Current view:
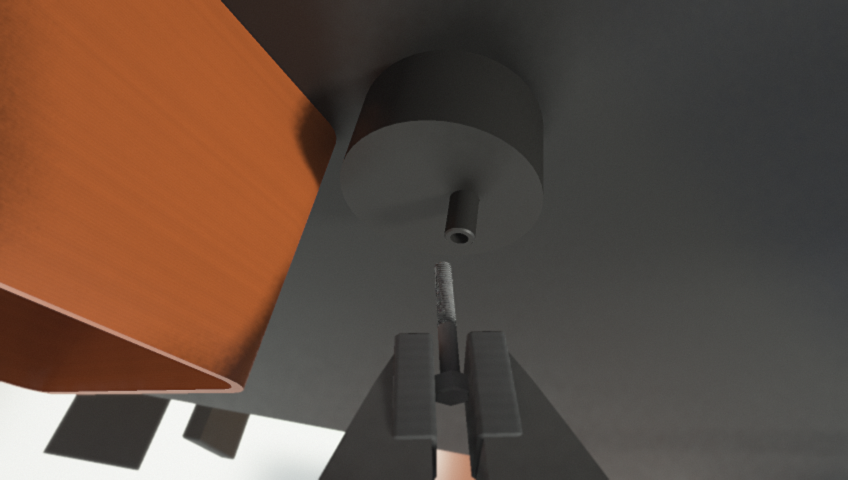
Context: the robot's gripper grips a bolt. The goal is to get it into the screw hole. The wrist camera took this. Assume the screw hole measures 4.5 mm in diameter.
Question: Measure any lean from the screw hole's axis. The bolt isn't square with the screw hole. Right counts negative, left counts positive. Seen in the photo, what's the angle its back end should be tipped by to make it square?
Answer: 9°
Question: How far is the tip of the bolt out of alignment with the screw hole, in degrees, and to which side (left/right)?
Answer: 9 degrees, left
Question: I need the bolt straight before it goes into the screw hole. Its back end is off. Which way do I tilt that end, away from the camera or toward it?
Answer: Away from the camera.
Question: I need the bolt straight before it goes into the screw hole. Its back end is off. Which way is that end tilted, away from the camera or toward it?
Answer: Toward the camera.
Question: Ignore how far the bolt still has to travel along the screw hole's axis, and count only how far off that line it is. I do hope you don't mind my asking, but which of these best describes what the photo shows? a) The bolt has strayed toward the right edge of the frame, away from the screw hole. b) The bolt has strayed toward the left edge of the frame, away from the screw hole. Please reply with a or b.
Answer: b
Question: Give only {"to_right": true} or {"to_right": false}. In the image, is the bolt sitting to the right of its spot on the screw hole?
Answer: {"to_right": false}
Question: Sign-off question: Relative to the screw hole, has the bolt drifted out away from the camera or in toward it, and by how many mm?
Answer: Out away from the camera, 1.6 mm
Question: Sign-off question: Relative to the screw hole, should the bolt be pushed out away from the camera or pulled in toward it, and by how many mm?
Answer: In toward the camera, 1.6 mm
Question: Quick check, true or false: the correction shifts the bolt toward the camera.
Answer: True
